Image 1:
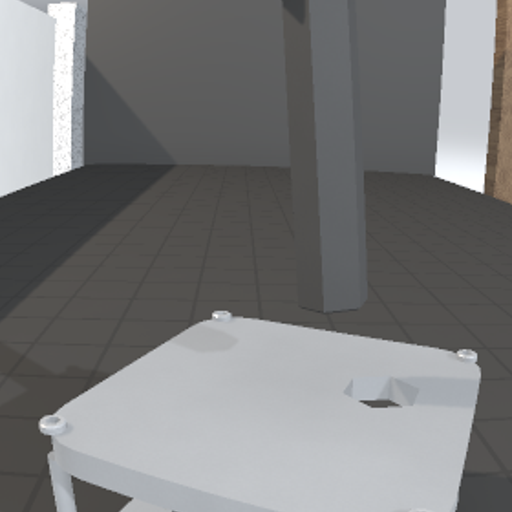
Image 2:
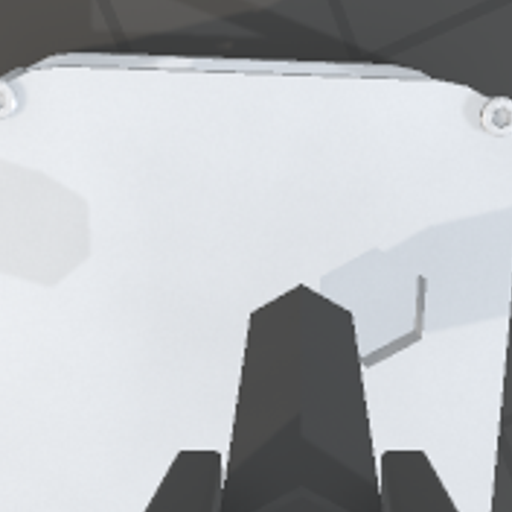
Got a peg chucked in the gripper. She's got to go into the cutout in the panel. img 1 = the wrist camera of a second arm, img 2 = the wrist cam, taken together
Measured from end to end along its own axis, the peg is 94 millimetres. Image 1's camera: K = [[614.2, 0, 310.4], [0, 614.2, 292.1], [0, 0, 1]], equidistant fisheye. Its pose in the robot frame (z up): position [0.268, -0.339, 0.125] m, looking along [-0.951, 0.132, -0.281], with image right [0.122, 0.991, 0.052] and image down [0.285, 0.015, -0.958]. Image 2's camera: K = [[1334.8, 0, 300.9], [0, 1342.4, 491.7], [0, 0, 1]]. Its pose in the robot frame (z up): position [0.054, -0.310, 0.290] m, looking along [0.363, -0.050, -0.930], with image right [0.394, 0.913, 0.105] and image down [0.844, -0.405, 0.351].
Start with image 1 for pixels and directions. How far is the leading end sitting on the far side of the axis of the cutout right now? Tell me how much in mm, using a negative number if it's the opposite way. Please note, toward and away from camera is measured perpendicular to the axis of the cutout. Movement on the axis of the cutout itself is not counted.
3.0
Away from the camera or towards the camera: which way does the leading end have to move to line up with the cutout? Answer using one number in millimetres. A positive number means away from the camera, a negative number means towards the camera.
-3.0
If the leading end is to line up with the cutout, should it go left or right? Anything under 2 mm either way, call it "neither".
Right
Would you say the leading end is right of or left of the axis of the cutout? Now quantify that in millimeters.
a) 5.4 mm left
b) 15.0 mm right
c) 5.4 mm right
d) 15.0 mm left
d
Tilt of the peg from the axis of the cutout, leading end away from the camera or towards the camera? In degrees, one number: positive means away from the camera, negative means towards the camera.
-1
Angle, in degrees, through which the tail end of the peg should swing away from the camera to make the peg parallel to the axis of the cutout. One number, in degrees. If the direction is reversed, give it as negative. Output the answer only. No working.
-1
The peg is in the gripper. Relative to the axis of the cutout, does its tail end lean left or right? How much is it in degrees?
Left, 6°
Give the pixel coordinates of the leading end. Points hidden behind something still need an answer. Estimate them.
(333, 304)
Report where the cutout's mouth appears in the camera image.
(381, 391)
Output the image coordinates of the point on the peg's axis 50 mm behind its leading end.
(325, 114)
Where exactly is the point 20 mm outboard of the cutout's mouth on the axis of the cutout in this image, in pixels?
(388, 322)
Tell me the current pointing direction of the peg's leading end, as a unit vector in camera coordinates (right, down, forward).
[0.05, 0.97, 0.25]
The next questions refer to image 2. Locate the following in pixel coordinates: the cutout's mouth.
(371, 308)
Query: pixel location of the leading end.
(301, 340)
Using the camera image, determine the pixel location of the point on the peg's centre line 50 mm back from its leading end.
(301, 436)
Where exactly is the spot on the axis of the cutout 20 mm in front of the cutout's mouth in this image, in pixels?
(390, 335)
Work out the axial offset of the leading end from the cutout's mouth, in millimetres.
22.8 mm
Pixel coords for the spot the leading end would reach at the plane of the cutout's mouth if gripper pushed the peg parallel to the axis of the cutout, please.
(288, 309)
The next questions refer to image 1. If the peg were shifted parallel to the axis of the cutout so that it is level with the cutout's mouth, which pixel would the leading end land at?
(328, 382)
